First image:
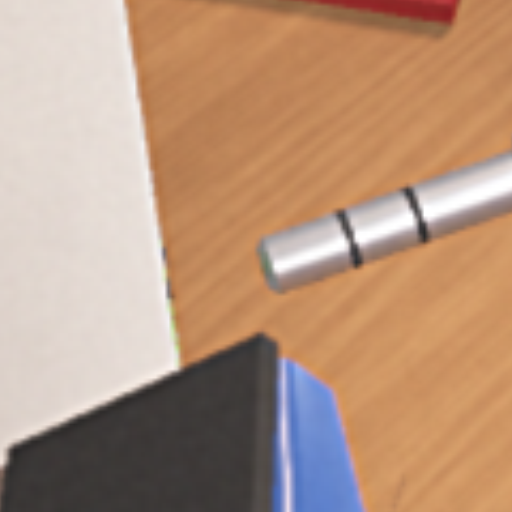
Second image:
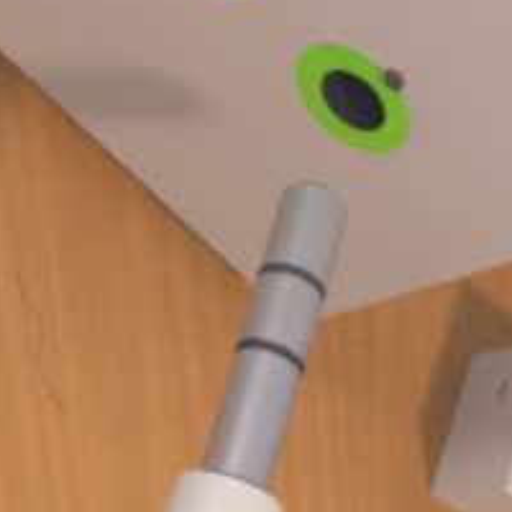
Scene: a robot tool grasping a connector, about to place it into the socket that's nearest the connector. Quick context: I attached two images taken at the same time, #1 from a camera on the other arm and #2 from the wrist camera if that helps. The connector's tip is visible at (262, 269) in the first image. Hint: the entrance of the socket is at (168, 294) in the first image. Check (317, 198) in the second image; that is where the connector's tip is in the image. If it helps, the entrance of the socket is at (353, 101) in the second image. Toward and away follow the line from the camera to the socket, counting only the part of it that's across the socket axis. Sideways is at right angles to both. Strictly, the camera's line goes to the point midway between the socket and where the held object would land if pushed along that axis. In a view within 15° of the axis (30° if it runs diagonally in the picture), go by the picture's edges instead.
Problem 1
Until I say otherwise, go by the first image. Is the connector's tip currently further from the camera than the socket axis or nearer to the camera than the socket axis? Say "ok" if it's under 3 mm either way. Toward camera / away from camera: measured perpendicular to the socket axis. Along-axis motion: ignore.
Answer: ok
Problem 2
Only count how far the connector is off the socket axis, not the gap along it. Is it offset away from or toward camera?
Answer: Away
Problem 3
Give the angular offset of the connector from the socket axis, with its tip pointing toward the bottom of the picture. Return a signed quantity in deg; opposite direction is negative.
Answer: 10
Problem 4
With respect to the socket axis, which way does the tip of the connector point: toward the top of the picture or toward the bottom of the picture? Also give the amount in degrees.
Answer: 10° down
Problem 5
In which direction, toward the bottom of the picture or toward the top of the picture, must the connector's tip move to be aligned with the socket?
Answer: Down
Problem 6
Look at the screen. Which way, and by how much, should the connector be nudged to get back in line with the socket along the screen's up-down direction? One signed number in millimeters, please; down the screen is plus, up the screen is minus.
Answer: +1 mm
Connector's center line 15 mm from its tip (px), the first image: (396, 221)
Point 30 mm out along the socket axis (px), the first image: (451, 249)
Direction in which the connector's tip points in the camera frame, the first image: [-0.94, 0.32, -0.13]
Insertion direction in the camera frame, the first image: [-0.98, 0.15, -0.11]
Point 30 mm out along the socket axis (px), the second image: (210, 368)
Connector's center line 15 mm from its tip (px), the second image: (274, 344)
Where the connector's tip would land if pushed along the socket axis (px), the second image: (363, 112)
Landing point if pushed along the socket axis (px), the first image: (167, 284)
